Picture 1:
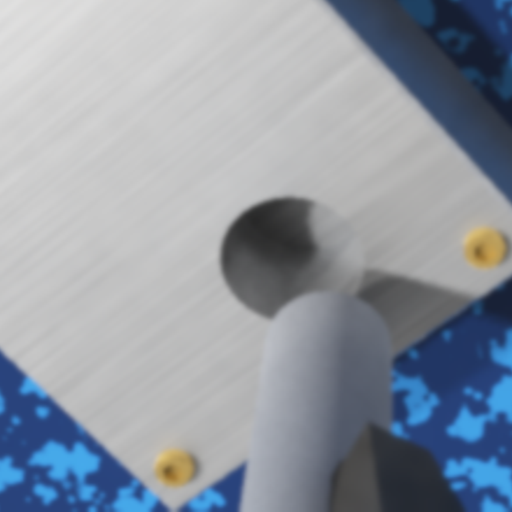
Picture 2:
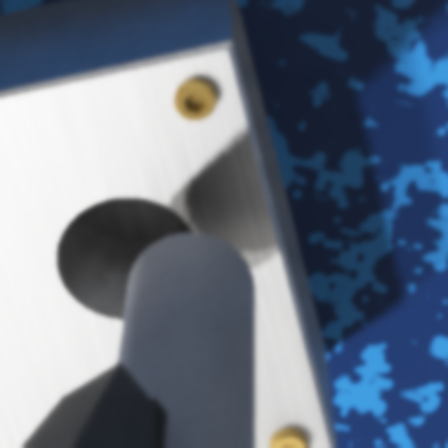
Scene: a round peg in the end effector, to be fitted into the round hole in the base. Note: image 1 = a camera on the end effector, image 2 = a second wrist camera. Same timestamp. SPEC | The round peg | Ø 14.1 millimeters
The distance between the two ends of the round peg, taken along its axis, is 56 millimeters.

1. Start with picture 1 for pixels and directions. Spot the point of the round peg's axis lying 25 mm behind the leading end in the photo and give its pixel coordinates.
(318, 487)
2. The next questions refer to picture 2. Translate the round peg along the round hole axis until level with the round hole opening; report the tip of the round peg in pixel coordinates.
(191, 247)
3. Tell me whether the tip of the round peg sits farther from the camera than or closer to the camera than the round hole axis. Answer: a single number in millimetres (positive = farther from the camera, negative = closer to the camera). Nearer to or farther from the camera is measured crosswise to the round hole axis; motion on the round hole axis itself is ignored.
-1.9
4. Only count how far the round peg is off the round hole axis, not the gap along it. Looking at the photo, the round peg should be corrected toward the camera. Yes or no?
No
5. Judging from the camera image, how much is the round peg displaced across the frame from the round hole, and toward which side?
7.4 mm toward the right
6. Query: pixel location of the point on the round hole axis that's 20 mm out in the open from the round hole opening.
(119, 369)
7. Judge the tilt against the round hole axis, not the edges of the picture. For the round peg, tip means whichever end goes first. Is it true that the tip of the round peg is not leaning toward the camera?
Yes
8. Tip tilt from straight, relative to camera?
3° away from the camera.
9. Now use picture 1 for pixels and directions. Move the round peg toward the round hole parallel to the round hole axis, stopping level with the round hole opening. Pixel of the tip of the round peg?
(333, 305)
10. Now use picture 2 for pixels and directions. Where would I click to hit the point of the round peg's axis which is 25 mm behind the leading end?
(181, 432)
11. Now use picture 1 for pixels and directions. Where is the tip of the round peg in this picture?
(328, 347)
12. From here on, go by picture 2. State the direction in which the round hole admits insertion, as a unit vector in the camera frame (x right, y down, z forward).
[-0.04, -0.34, 0.94]
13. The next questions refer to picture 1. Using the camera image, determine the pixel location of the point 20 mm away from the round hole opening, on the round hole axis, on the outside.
(273, 363)
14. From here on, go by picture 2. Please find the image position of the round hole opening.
(127, 259)
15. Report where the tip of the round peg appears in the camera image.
(191, 289)
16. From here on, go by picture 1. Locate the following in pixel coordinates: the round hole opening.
(292, 261)
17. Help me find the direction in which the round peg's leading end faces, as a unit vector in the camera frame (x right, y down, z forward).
[0.00, -0.28, 0.96]
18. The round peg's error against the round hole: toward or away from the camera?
Away
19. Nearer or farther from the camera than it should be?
farther
